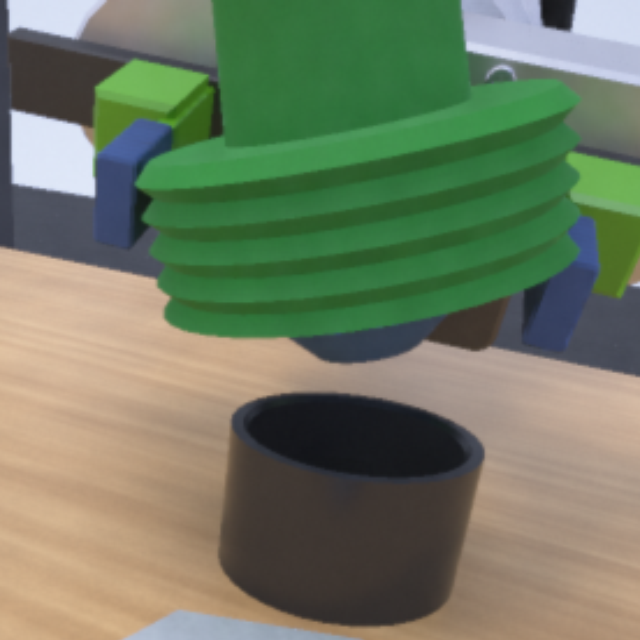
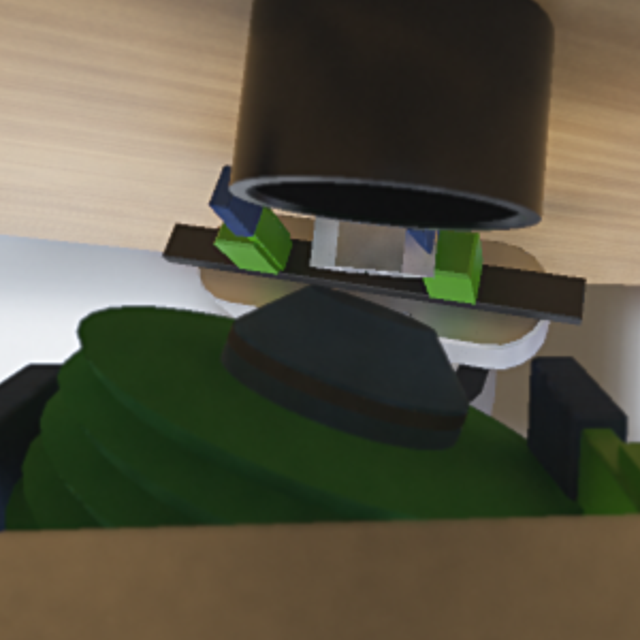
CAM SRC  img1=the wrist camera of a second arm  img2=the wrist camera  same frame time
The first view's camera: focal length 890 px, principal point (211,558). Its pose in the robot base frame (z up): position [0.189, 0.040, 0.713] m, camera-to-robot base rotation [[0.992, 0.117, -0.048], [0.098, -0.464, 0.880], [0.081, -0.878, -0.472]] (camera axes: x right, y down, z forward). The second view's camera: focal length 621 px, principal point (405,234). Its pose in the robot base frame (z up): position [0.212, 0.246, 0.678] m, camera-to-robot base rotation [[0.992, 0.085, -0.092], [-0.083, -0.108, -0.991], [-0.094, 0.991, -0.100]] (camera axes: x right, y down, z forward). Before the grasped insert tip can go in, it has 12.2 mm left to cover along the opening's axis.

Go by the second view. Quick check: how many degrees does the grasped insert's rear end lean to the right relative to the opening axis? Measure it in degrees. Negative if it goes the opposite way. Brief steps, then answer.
Tip at (372,307)
20 mm back along its center line: (312,469)
If it were straight, that would be at (355,483)
The difference has a component of 44.4 px to the left
At about 8.71 px/mm, that's 44.4 / 8.71 = 5.1 mm
Its rear end leans asin(5.1 / 20) = 15° that way, so its tip points to the right
=> -15

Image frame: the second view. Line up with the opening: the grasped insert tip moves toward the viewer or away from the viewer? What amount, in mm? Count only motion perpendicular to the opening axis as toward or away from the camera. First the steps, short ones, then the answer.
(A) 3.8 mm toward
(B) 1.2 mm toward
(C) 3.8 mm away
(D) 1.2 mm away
The second view: tip at (372,307), opening at (386,209)
The first view: tip at (368,345), opening at (356,432)
Let g be the gap along the axis, d the offset away from the second view's camera, and s the offset to the right in the second view
s ≈ -0.5 mm
In the second view it looks 11.6 mm out along the axis: 0.99 g + 0.14 d = 11.6
In the first view it looks 12.8 mm out along the axis: 0.94 g - 0.33 d - 0.01 s = 12.8
Solving: g = 12.3 mm, d = -3.8 mm
=> C

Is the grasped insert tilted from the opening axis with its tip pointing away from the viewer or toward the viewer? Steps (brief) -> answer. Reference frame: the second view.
If it were straight, the grasped insert would be seen about 91° from end-on
It's seen about 95° from end-on
Its rear end leans 95 - 91 = 4° away from the viewer, so its tip points toward the viewer
=> Toward
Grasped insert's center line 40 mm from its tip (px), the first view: (336,38)
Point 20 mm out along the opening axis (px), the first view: (378,297)
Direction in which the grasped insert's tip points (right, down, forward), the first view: [0.18, 0.86, 0.47]
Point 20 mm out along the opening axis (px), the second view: (370,371)
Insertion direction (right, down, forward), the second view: [0.09, -0.99, 0.10]
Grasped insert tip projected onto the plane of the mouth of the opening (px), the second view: (383,205)
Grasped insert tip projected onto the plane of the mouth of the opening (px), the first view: (355,423)

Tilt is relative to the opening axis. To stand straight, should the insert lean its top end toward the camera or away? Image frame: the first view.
away

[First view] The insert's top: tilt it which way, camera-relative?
Away from the camera.
